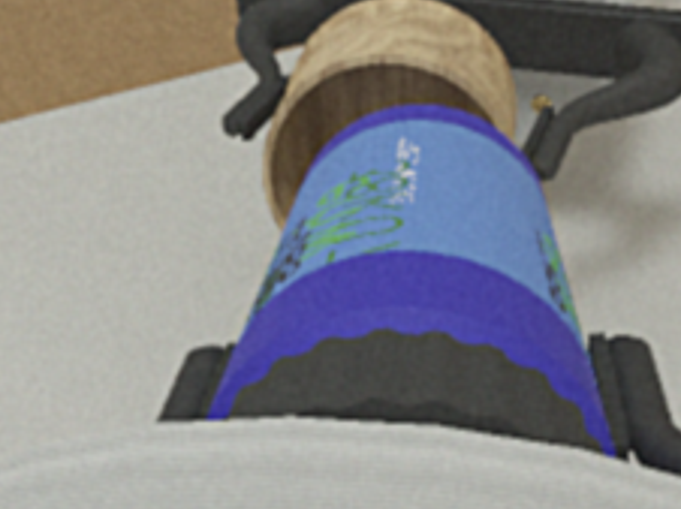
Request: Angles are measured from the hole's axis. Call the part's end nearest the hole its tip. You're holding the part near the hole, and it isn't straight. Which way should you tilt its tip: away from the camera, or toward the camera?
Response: toward

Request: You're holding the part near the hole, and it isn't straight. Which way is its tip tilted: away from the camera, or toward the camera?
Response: away

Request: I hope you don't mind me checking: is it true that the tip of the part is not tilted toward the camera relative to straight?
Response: Yes

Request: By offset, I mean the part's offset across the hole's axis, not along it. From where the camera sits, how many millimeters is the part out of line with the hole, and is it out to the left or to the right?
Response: 6.7 mm, to the right

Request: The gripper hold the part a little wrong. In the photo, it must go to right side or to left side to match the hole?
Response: Left side

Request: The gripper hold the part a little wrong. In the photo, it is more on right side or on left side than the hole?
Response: Right side
